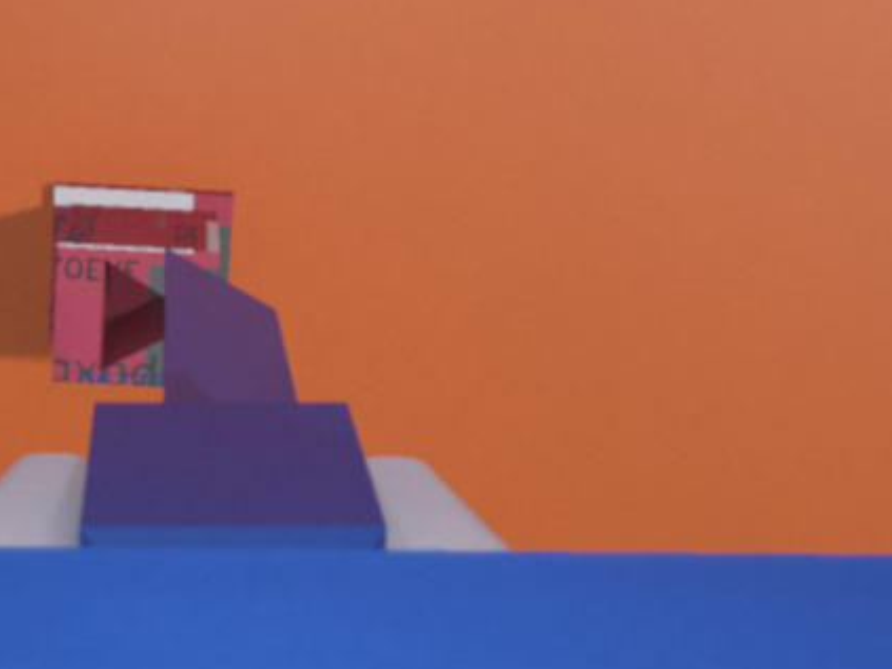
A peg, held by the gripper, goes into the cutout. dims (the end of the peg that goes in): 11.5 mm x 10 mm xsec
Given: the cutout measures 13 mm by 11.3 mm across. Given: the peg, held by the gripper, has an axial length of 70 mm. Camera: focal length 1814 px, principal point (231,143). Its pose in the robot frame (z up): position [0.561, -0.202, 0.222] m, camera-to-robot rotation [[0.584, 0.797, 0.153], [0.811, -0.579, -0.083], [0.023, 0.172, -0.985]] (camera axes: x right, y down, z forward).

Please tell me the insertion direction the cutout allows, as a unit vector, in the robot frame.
[0.00, 0.00, -1.00]
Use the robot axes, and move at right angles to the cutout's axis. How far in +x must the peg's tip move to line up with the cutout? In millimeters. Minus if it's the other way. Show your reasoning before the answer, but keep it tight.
Move right ≈ -7.2 mm, along [0.58, 0.81, 0.00]
Move down in the image ≈ 12.0 mm, along [0.81, -0.58, 0.00]
x: -7.2 × 0.58 + 12.0 × 0.81 = 5.5 mm
So: 5.5
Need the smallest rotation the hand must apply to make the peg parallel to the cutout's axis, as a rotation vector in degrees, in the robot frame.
[1, -1, 0]
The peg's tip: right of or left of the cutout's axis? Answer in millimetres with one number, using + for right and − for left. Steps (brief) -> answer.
Tip at (201,309), cutout at (135,317)
Gap along the axis ≈ 41.2 mm
Pushed straight in, it lands at (199,211)
Its miss has a component of 64.7 px right
Scale that way ≈ 8.97 px/mm
Offset = 64.7 / 8.97 = 7.2 mm
So: 7.2
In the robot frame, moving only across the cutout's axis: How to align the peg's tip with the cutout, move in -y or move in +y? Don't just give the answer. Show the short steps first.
Move right ≈ -7.2 mm, along [0.58, 0.81, 0.00]
Move down in the image ≈ 12.0 mm, along [0.81, -0.58, 0.00]
y: -7.2 × 0.81 + 12.0 × -0.58 = -12.8 mm
So: -y
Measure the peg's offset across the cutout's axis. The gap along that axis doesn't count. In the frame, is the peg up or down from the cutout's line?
It's up from the line in the frame.
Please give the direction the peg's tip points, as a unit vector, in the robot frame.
[-0.01, -0.01, -1.00]
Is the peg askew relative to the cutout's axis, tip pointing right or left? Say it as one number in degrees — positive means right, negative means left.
-1
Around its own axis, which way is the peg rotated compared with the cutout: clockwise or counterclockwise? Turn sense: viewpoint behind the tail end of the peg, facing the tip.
counterclockwise
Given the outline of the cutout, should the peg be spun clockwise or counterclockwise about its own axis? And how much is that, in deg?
3° clockwise
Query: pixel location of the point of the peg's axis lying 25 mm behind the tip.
(209,398)
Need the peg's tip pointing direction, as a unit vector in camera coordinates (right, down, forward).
[-0.04, -0.18, 0.98]
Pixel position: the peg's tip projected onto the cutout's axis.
(121,439)
